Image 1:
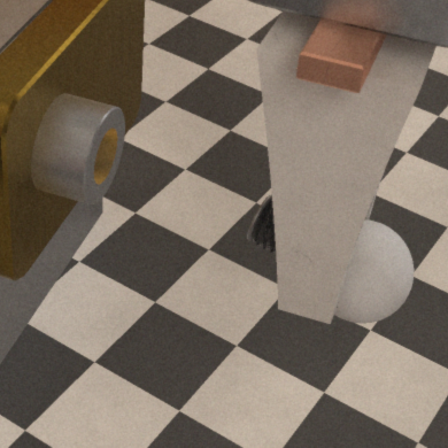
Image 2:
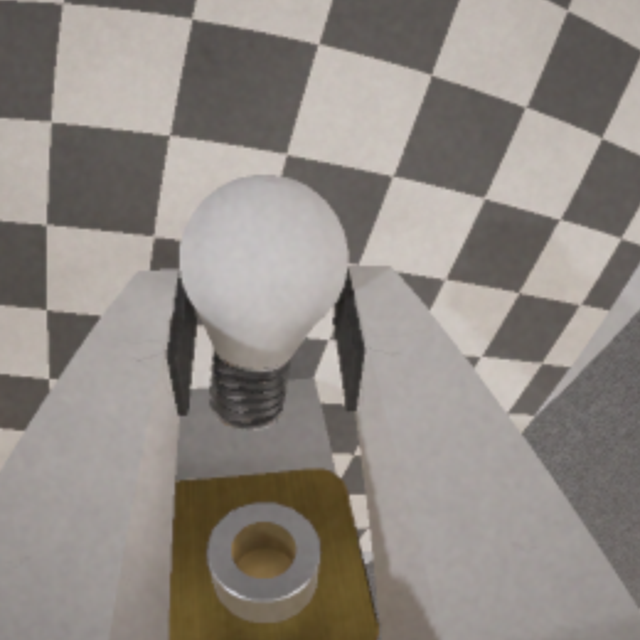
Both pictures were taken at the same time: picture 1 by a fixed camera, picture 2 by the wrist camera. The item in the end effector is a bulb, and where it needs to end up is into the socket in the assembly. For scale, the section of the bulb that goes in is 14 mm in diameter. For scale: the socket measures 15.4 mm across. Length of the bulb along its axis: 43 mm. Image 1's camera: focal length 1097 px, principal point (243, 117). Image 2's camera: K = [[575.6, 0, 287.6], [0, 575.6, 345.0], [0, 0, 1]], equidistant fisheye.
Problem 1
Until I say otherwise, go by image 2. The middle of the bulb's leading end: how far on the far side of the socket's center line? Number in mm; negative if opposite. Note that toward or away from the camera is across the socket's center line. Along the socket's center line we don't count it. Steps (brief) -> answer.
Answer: Image 2: leading end at (245, 407), socket at (263, 549)
Image 1: leading end at (258, 217), socket at (105, 156)
Let g be the gap along the axis, d the offset away from image 2's camera, and s the offset to the right in image 2
s ≈ -1.8 mm
In image 2 it looks 26.1 mm out along the axis: 0.45 g + 0.89 d + 0.01 s = 26.1
In image 1 it looks 42.6 mm out along the axis: 0.95 g + 0.19 d - 0.25 s = 42.6
Solving: g = 42.8 mm, d = 7.7 mm
=> 7.7
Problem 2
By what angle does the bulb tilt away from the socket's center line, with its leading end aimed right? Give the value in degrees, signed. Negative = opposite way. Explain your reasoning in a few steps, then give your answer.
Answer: Leading end at (245, 407)
30 mm back along its center line: (263, 259)
If it were straight, that would be at (237, 274)
The difference has a component of 27.2 px right
At about 6.56 px/mm, that's 27.2 / 6.56 = 4.1 mm
Its tail end leans asin(4.1 / 30) = 8° that way, so its leading end points left
=> -8
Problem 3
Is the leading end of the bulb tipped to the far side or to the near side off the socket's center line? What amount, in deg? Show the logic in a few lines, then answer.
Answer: If it were straight, the bulb would be seen about 41° from end-on
It's seen about 50° from end-on
Its tail end leans 50 - 41 = 9° to the far side, so its leading end points to the near side
=> 9° to the near side
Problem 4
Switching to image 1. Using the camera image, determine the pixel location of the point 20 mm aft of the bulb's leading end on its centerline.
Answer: (326, 252)
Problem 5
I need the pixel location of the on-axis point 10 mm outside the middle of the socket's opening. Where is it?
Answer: (141, 165)
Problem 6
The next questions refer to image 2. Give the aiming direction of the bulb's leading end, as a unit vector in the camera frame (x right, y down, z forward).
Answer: [-0.13, 0.83, 0.54]
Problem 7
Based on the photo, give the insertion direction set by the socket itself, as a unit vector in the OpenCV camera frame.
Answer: [-0.01, 0.73, 0.68]
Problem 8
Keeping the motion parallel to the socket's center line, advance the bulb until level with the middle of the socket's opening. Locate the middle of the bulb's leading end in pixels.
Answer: (254, 522)
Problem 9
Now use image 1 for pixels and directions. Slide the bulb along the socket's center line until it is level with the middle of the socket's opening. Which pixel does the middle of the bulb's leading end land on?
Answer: (107, 175)
